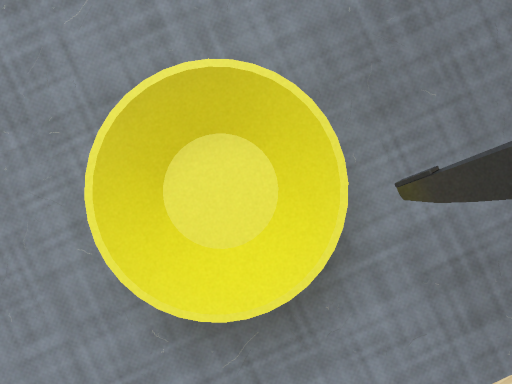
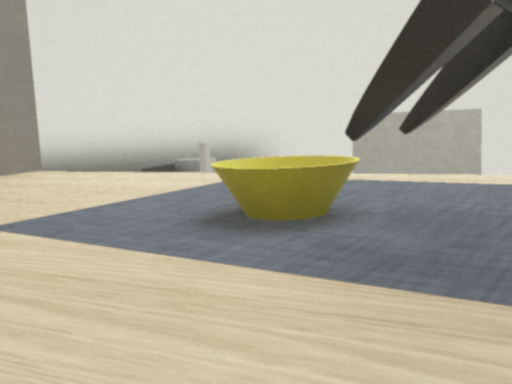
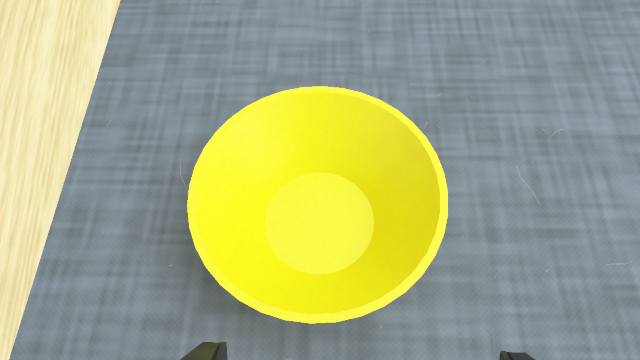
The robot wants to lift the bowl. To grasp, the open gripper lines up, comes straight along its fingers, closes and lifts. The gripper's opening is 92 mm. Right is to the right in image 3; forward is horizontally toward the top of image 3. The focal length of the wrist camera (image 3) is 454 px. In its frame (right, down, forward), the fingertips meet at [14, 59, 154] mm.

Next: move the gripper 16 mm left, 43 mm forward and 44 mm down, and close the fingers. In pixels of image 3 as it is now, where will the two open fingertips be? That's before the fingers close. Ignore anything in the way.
[220, 265] and [416, 270]

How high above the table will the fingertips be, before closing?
16 mm

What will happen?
It slips out as the fingers close.
